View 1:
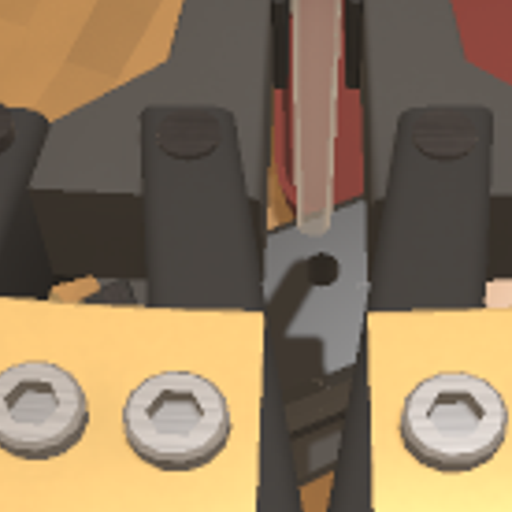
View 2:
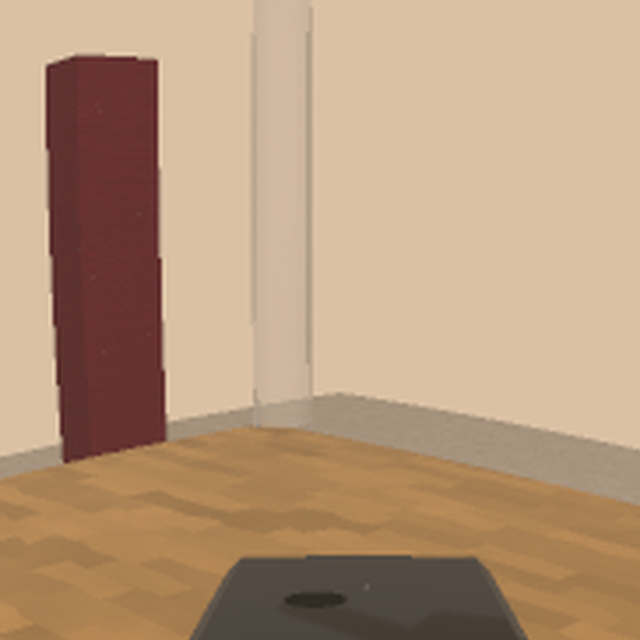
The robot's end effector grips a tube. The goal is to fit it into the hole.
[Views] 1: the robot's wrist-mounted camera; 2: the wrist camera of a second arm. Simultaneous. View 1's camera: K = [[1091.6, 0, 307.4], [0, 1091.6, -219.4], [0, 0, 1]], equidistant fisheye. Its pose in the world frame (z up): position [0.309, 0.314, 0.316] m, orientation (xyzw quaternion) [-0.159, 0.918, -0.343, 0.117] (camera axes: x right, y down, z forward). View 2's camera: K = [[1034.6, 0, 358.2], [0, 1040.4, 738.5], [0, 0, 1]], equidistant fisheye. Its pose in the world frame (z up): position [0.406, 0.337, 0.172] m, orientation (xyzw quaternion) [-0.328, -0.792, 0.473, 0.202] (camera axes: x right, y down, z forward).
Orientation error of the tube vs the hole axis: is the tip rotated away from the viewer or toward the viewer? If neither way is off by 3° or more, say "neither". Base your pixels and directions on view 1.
neither
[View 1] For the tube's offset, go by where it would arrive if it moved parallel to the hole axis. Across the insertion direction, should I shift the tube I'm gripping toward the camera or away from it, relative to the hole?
I should shift it toward the camera.
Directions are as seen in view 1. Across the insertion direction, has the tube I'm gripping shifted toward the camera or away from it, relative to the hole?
It has shifted away from the camera.
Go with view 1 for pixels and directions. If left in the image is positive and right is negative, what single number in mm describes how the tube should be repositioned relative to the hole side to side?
-1 mm
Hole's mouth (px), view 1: (321, 269)
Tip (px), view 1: (313, 220)
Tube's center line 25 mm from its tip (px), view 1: (314, 151)
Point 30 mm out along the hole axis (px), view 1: (323, 200)
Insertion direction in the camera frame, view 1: [0.00, 0.71, 0.70]
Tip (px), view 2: (282, 425)
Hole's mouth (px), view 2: (315, 599)
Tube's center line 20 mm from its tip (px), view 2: (281, 204)
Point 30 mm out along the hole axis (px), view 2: (312, 272)
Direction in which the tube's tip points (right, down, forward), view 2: [0.00, 0.93, 0.36]
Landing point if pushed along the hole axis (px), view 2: (285, 600)
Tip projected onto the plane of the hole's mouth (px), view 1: (313, 256)
